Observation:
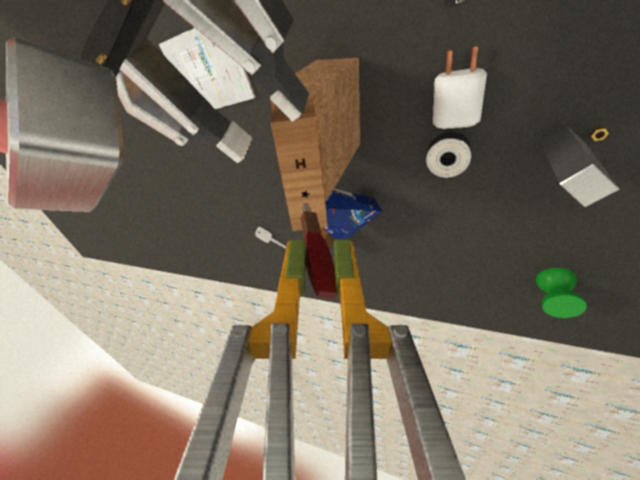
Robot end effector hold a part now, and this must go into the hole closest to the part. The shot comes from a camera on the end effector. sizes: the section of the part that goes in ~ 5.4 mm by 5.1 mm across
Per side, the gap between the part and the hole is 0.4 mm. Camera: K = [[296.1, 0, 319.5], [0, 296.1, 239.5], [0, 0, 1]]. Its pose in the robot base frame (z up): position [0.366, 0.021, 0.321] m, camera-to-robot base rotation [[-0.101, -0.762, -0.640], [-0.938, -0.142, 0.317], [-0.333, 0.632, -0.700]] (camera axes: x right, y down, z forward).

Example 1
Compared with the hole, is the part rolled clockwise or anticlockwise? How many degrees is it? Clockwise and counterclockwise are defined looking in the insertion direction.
Hard to tell from this view: probably between 38.0° clockwise and 4.0° clockwise. A closer look or another angle would help.
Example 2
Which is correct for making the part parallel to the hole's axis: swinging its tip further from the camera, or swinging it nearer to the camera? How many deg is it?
1.1° further
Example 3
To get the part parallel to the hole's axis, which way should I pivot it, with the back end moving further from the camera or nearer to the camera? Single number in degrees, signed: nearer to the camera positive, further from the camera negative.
1.1
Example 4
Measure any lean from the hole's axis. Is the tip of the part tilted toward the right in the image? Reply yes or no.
no
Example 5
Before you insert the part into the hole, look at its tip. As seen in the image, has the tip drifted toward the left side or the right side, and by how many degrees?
The left side, 6.1 degrees
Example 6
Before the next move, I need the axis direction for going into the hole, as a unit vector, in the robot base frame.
[0.00, 0.39, -0.92]
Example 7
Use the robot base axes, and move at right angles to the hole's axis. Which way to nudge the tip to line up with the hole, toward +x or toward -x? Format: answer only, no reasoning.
-x
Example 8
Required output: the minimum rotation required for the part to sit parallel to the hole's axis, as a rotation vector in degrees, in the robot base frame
[-6, 2, 1]
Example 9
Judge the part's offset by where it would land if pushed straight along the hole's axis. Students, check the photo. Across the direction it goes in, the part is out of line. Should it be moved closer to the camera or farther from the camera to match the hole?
Farther
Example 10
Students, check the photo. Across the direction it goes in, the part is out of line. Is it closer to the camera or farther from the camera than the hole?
Closer
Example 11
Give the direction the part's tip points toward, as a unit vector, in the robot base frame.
[0.03, 0.49, -0.87]
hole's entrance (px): (305, 194)
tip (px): (305, 205)
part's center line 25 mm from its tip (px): (311, 229)
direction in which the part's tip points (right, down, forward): [-0.17, -0.64, 0.75]
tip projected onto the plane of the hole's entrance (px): (305, 191)
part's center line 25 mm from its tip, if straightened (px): (306, 229)
